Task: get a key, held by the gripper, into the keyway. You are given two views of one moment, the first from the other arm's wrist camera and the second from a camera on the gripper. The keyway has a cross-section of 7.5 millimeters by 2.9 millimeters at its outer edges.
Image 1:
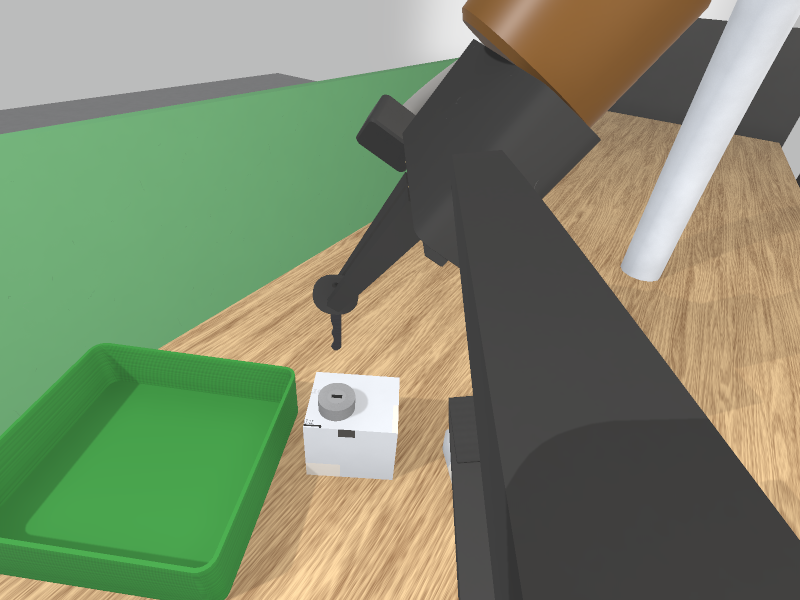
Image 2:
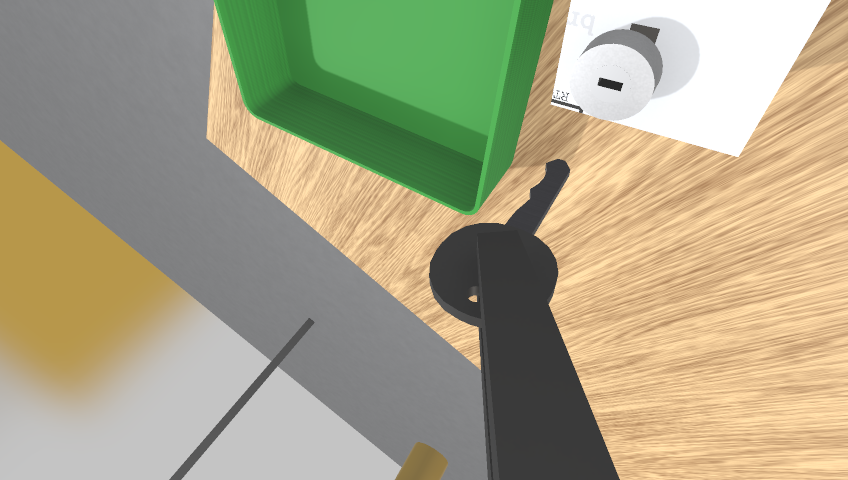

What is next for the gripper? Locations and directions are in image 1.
Turn the key 3° clockwise, as seen from its back end. Then guide it straight in.
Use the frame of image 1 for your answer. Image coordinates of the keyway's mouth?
[336, 396]
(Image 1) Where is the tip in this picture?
[336, 349]
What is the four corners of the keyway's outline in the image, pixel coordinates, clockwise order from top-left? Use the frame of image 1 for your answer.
[331, 394], [342, 395], [341, 398], [331, 397]
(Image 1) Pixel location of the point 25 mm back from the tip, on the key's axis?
[335, 318]
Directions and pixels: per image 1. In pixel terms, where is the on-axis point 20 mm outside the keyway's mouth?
[336, 375]
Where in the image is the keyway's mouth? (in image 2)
[610, 84]
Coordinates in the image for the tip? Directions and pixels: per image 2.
[561, 163]
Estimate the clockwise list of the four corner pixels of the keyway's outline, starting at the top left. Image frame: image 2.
[599, 77], [623, 83], [620, 91], [597, 85]
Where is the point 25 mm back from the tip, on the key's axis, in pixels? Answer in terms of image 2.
[524, 222]
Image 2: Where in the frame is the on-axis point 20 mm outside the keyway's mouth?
[589, 116]
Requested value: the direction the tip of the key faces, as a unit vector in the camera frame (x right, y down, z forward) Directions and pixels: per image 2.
[0.51, -0.64, 0.57]
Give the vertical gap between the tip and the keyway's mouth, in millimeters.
43.8
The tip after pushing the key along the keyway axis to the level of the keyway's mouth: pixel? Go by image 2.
[609, 84]
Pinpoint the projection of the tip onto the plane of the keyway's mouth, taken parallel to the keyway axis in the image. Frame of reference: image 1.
[336, 396]
